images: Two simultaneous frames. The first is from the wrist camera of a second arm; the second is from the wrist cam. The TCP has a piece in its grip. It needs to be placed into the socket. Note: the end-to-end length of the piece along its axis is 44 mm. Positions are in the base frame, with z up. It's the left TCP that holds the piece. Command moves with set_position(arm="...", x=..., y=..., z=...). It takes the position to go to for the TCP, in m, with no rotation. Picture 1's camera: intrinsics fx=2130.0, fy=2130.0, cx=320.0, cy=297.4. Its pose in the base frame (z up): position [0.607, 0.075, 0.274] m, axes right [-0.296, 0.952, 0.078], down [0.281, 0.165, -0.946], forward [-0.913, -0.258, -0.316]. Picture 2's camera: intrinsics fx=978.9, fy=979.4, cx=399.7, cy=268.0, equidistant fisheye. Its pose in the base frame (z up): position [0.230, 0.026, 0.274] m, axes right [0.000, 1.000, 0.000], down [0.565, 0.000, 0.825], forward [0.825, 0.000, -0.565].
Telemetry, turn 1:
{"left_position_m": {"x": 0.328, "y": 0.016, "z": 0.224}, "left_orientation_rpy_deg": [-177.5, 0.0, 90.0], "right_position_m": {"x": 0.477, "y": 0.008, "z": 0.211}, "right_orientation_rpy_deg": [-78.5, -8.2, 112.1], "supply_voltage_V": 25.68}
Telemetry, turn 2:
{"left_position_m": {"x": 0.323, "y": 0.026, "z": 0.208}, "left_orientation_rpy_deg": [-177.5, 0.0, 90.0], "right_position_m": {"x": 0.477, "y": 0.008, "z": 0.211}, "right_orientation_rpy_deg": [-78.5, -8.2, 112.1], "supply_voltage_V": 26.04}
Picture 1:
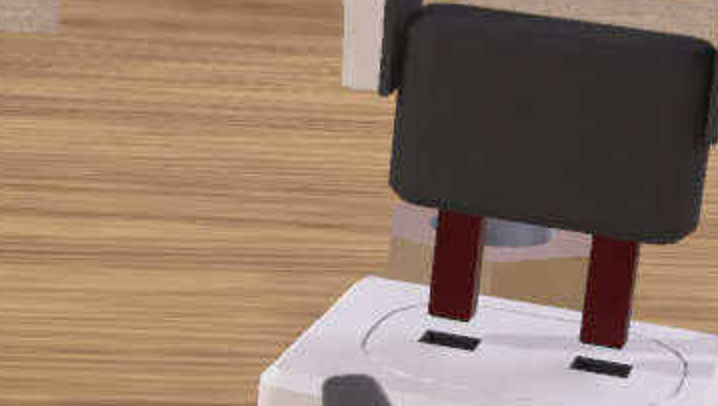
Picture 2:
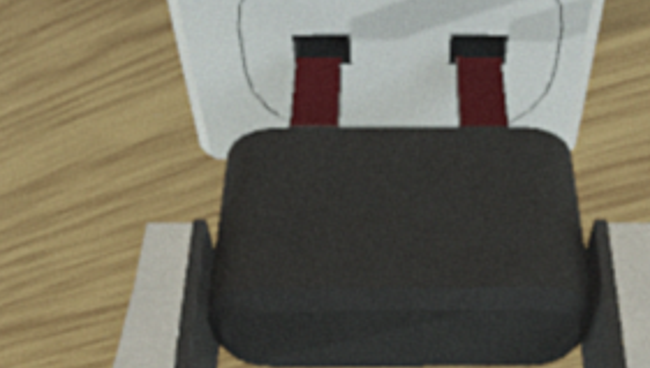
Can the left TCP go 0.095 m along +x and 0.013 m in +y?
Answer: set_position(arm="left", x=0.418, y=0.039, z=0.208)

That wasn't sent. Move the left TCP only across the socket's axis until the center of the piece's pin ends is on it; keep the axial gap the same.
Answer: set_position(arm="left", x=0.323, y=0.026, z=0.208)

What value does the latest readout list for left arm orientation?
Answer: [-177.5, 0.0, 90.0]
